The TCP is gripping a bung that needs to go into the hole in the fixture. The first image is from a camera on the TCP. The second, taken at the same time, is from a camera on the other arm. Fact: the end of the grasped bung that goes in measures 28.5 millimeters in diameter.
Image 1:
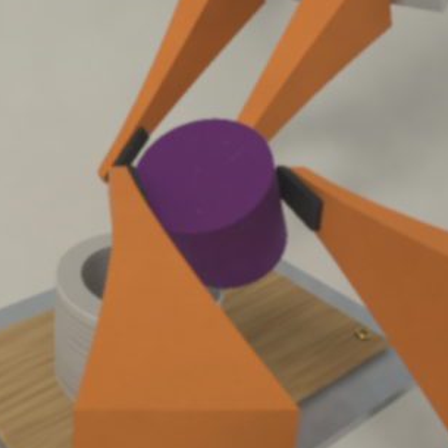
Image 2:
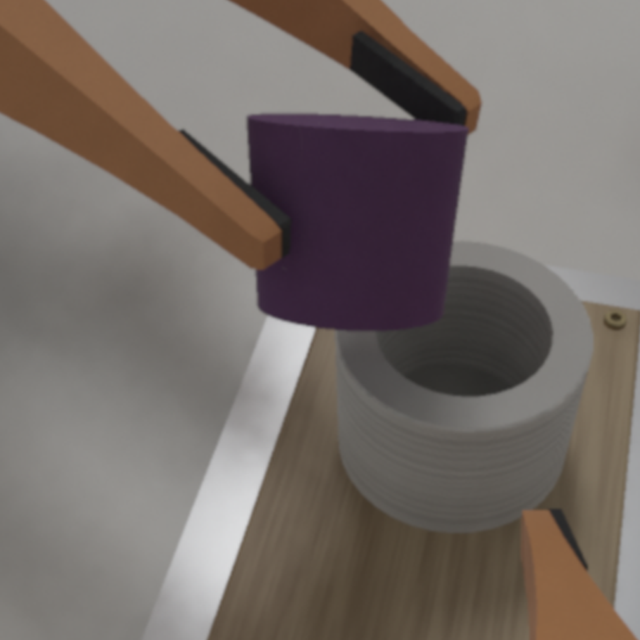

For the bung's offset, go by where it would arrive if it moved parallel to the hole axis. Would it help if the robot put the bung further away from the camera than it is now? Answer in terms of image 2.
Yes
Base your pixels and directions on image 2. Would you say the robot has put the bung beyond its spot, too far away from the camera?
No
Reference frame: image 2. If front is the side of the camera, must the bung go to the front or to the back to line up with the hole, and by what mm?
To the back, 10.8 mm.
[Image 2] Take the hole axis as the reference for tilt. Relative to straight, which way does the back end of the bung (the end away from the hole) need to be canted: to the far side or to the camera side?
Camera side
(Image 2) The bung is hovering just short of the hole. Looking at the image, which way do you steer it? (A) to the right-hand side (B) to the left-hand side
A
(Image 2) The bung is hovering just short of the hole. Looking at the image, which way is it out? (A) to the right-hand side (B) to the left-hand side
B
